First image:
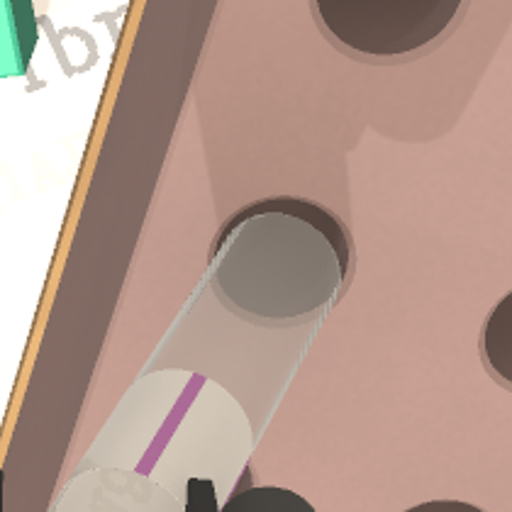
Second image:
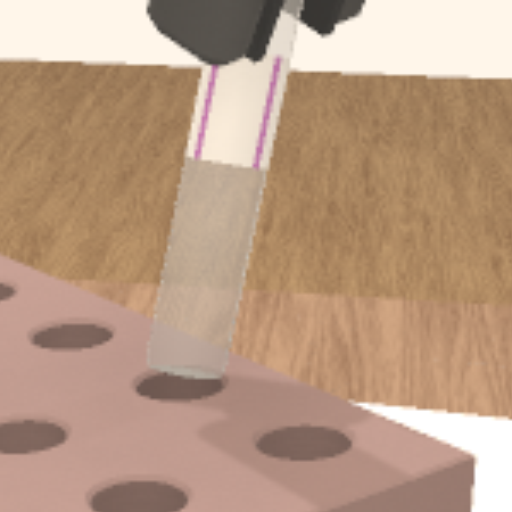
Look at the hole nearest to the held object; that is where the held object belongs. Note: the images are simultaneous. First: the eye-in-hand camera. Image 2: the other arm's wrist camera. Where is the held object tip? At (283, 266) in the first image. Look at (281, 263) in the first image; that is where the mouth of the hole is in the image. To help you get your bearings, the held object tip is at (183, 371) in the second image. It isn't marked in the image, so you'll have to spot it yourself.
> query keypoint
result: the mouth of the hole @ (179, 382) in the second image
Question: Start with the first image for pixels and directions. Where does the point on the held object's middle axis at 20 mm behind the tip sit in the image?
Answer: (219, 372)
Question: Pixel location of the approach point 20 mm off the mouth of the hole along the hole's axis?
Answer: (291, 380)
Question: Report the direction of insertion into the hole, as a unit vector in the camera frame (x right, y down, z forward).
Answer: [0.01, -0.67, 0.74]
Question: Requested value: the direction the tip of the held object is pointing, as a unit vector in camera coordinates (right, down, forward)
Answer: [0.33, -0.62, 0.71]
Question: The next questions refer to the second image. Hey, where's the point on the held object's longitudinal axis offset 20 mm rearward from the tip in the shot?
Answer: (212, 233)
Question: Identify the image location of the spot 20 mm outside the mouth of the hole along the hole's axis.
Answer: (178, 250)
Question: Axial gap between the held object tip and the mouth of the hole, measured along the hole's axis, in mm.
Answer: 1.9 mm
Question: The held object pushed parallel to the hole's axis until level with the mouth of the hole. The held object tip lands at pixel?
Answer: (183, 383)
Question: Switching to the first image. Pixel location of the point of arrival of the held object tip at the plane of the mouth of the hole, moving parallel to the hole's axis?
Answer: (282, 256)
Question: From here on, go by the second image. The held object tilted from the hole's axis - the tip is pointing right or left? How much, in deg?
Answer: 12 deg left
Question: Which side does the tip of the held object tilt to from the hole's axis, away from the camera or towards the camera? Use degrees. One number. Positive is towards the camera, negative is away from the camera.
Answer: 15
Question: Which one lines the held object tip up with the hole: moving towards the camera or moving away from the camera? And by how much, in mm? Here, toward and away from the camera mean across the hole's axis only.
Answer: 0.5 mm away
